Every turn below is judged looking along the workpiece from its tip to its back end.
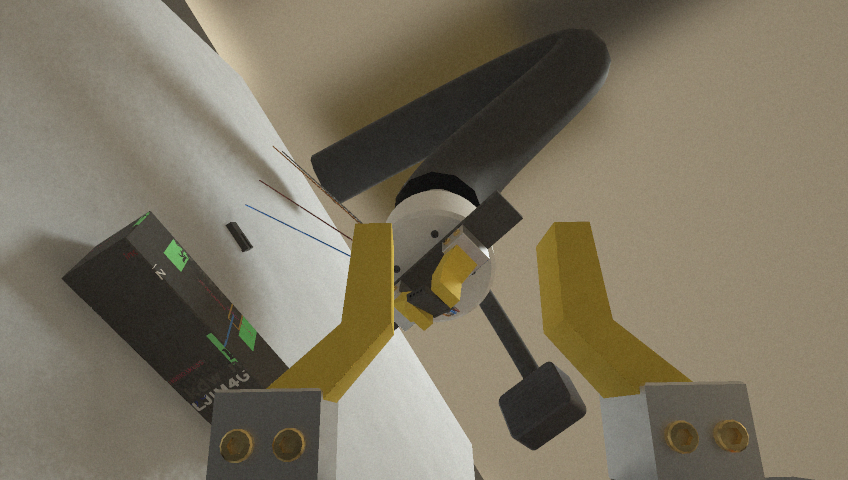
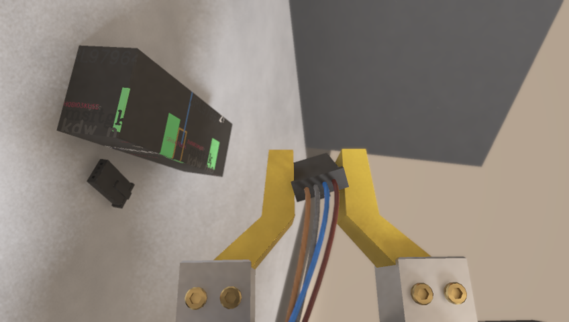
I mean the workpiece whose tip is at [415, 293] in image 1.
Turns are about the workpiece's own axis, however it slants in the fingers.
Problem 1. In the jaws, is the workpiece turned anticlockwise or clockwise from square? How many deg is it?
clockwise, 17 degrees
